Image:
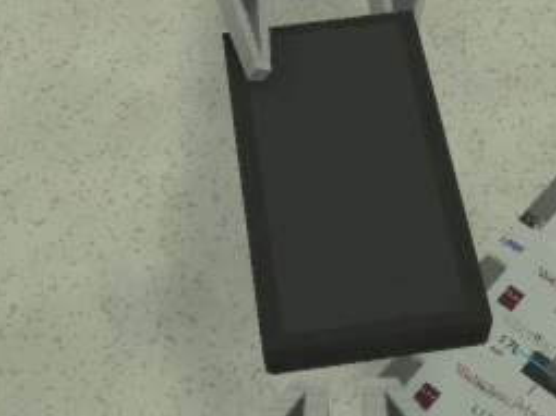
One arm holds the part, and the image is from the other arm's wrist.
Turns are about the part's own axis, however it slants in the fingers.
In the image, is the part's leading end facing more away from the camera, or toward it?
toward

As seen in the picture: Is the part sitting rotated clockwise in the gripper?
no

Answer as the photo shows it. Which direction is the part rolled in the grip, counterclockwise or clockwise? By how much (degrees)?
26° counterclockwise
